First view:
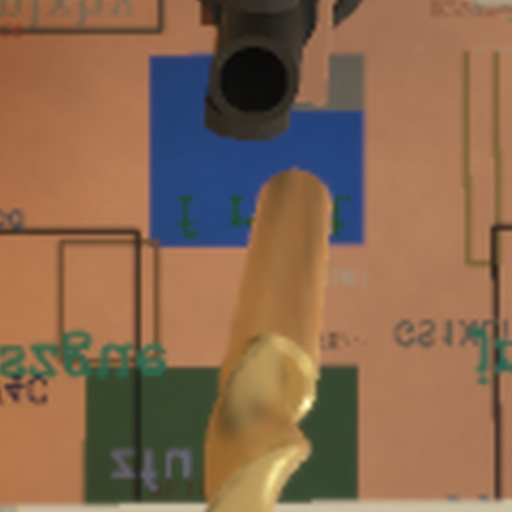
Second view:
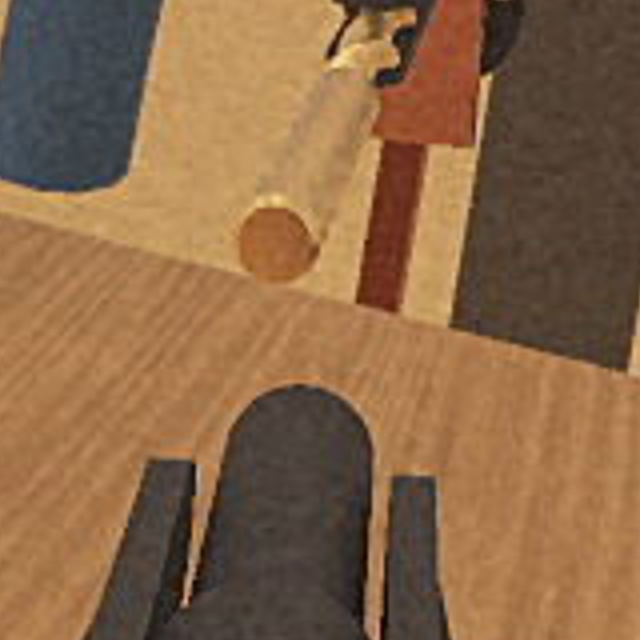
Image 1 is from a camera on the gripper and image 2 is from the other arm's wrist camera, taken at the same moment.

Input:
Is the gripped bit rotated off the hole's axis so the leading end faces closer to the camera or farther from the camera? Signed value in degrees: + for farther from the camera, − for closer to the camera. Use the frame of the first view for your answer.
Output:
6

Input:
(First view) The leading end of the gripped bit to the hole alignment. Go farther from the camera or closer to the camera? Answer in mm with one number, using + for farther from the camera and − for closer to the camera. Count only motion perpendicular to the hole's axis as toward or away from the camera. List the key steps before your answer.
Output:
The first view: leading end at (294, 204), hole at (254, 80)
The second view: leading end at (274, 242), hole at (299, 459)
Let g be the gap along the axis, d the offset away from the first view's camera, and s the offset to the right in the first view
s ≈ 5.9 mm
In the first view it looks 11.1 mm out along the axis: 0.38 g + 0.93 d - 0.04 s = 11.1
In the second view it looks 15.0 mm out along the axis: 0.51 g - 0.1 d + 0.86 s = 15.0
Solving: g = 20.2 mm, d = 3.9 mm
So: -3.9
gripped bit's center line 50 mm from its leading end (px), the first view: (254, 469)
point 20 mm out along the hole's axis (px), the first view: (241, 158)
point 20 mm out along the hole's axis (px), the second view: (320, 317)
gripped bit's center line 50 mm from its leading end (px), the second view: (361, 68)
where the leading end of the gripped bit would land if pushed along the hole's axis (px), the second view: (243, 371)
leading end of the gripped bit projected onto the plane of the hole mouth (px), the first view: (302, 120)

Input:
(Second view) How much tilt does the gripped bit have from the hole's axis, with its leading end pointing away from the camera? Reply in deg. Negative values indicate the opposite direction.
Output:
-1
